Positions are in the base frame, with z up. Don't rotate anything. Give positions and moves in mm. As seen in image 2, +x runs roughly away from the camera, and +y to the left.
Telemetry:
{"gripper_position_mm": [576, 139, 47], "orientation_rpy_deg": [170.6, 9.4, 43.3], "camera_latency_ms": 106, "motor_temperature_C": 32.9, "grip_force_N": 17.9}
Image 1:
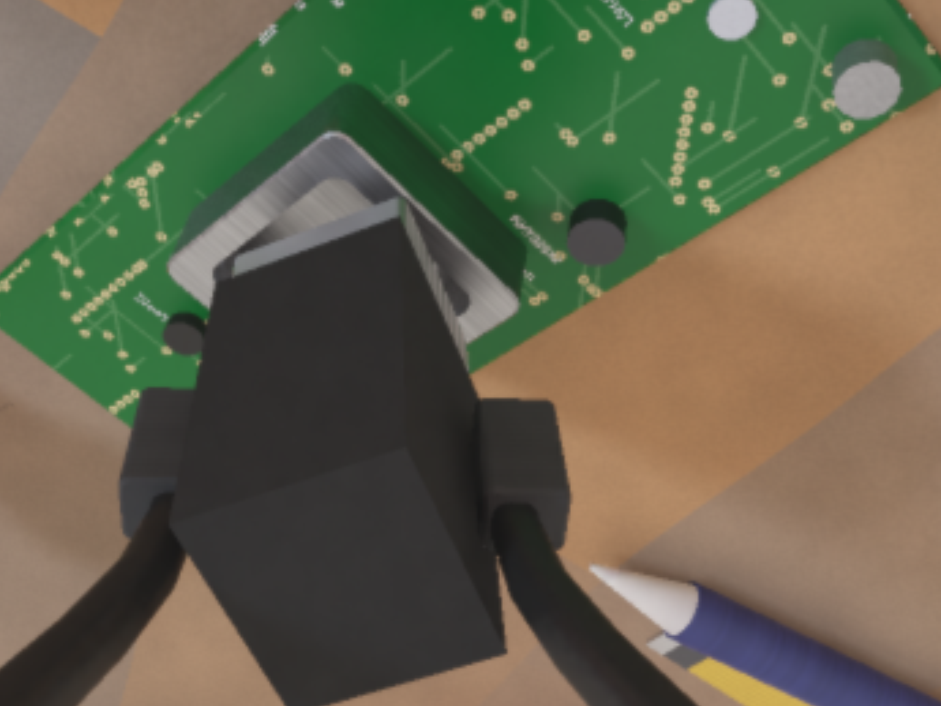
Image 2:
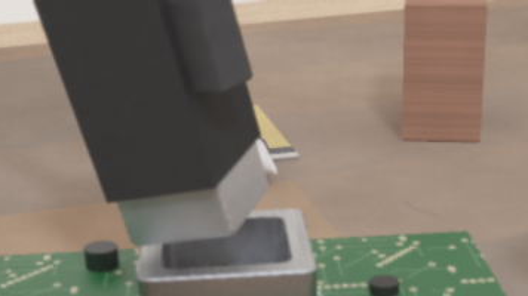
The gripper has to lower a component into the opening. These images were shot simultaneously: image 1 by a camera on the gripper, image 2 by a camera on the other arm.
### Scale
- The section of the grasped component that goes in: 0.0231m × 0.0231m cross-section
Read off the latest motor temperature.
32.9 C
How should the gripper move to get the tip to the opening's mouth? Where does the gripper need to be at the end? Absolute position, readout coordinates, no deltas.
[576, 135, 41]
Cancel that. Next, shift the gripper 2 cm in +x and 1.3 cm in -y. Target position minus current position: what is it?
[20, -13, 0]
